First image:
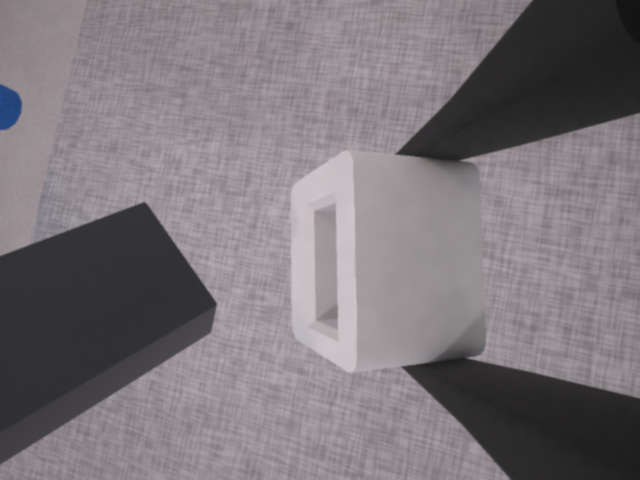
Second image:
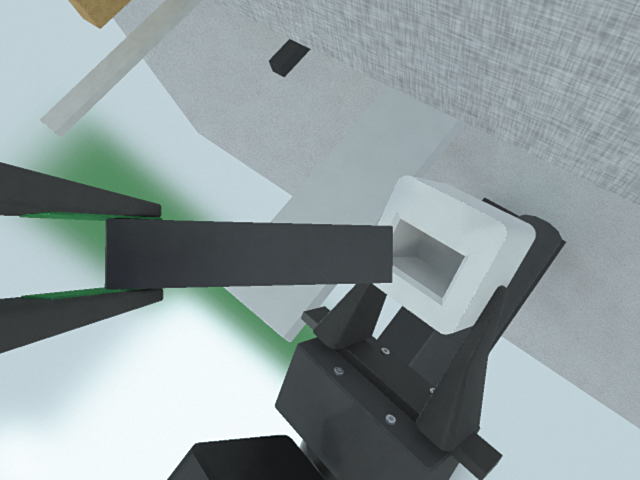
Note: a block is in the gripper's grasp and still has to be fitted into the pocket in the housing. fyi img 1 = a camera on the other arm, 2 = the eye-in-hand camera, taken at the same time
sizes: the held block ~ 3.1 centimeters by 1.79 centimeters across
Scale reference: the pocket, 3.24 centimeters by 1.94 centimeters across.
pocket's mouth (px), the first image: [320, 265]
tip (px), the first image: [180, 268]
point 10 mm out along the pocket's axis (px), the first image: [284, 266]
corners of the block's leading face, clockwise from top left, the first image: [146, 203], [217, 303], [211, 329], [151, 241]
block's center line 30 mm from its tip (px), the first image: [42, 337]
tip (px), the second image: [371, 253]
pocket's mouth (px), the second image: [418, 257]
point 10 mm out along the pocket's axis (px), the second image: [405, 257]
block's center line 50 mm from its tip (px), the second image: [225, 252]
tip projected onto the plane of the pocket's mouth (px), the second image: [420, 251]
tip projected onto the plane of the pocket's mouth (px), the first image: [316, 265]

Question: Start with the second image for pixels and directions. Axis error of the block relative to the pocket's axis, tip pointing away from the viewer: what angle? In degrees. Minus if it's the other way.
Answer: -29

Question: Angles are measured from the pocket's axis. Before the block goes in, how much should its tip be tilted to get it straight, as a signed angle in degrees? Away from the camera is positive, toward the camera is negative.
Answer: +29°

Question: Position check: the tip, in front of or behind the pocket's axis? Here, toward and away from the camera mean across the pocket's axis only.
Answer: in front

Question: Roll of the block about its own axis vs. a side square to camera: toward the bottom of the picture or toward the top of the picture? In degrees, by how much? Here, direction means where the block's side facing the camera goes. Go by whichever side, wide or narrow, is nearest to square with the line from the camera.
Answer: down, 1°

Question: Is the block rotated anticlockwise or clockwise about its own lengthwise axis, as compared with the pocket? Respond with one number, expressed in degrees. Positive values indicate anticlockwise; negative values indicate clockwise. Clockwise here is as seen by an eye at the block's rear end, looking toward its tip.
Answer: 28

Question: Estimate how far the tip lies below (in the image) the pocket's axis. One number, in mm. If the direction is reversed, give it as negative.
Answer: -2

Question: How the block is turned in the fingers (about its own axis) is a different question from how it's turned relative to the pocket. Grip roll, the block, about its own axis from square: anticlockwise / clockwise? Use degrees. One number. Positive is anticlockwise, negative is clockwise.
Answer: -1

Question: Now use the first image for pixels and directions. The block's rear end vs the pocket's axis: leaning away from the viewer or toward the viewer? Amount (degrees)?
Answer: toward, 14°
